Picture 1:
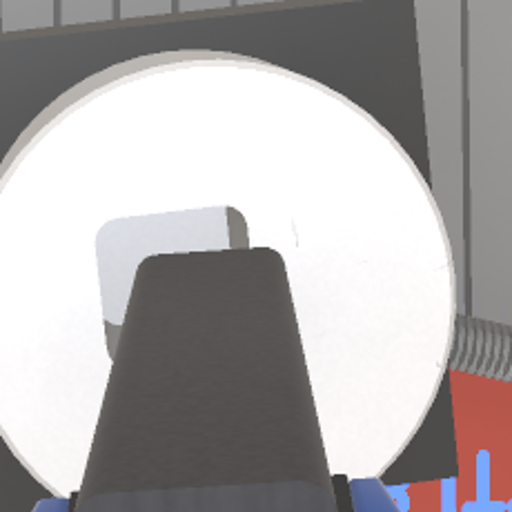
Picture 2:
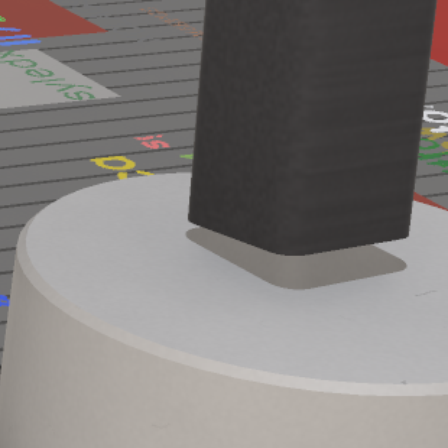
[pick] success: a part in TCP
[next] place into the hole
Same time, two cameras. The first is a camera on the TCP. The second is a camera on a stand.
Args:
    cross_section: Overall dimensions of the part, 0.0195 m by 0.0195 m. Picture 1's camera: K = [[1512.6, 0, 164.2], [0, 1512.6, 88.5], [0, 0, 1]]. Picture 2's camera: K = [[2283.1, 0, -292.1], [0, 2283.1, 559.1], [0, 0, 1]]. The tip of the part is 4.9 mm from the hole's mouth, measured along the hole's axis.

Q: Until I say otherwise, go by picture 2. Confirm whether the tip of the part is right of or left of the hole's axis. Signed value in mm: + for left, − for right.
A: 0.3

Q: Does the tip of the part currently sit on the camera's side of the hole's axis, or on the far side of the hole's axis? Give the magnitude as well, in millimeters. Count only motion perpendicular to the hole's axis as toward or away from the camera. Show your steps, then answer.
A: Picture 2: leading end at [297, 227], hole at [295, 249]
Picture 1: leading end at [214, 324], hole at [177, 287]
Let g be the gap along the axis, d the offset away from picture 2's camera, and s the offset to the right in picture 2
s ≈ -0.3 mm
In picture 2 it looks 2.6 mm out along the axis: 0.94 g + 0.35 d = 2.6
In picture 1 it looks 6.3 mm out along the axis: 0.22 g - 0.86 d - 0.45 s = 6.3
Solving: g = 5.0 mm, d = -5.9 mm
So: 5.9 mm to the camera's side

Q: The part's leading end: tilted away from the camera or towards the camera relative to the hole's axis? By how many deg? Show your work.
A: Leading end at [297, 227]
20 mm back along its center line: [314, 55]
If it were straight, that would be at [328, 60]
The difference has a component of 4.2 px away from the camera
At about 2.48 px/mm, that's 4.2 / 2.48 = 1.7 mm
Its back end leans asin(1.7 / 20) = 5° that way, so its leading end points towards the camera
So: 5 degrees towards

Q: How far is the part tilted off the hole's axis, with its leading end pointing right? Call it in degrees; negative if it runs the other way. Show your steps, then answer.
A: Leading end at [297, 227]
20 mm back along its center line: [314, 55]
If it were straight, that would be at [328, 60]
The difference has a component of 15.2 px left
At about 9.08 px/mm, that's 15.2 / 9.08 = 1.7 mm
Its back end leans asin(1.7 / 20) = 5° that way, so its leading end points right
So: 5
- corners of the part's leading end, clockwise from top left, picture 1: [134, 255], [284, 245], [294, 392], [146, 402]
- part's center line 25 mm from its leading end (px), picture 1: [214, 377]
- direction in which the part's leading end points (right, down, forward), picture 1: [0.04, -0.09, 1.00]
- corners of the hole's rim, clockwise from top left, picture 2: [174, 231], [302, 209], [418, 267], [287, 293]
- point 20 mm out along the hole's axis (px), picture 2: [325, 87]
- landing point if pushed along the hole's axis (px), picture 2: [289, 266]
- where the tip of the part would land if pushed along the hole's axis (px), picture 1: [210, 315]

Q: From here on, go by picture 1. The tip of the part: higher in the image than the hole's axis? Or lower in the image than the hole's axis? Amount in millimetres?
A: 3.9 mm lower

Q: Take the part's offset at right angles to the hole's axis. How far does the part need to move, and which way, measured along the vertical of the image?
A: 3.9 mm toward the top
